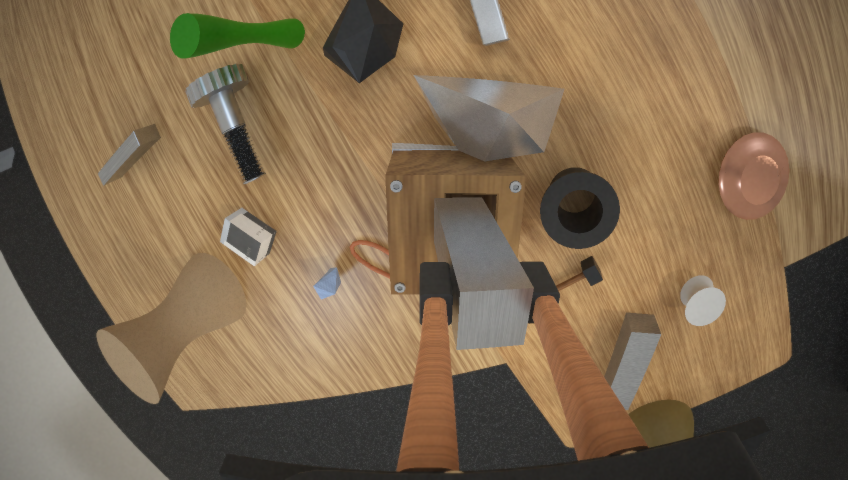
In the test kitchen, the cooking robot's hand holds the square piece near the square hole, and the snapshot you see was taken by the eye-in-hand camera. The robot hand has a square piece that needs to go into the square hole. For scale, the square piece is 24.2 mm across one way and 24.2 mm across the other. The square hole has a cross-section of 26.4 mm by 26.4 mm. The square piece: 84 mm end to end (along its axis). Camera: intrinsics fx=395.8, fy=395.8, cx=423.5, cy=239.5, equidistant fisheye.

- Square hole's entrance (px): (470, 218)
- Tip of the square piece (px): (457, 219)
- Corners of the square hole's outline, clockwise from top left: (446, 194), (497, 195), (493, 240), (445, 241)
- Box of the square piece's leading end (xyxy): [433, 197, 481, 241]
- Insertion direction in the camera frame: [0.00, -0.44, 0.90]
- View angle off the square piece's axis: 25°
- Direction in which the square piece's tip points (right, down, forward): [-0.07, -0.44, 0.89]
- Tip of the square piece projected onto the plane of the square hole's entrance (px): (456, 216)
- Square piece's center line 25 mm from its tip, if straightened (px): (461, 241)
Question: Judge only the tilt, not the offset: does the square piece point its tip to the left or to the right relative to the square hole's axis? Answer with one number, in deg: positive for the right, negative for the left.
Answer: -4
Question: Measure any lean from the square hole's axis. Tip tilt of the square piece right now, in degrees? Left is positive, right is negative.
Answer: +4°
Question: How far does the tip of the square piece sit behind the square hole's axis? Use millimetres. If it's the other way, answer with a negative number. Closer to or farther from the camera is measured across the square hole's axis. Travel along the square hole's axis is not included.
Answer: -3
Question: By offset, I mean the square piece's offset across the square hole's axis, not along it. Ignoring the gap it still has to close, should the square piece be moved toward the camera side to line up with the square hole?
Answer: No
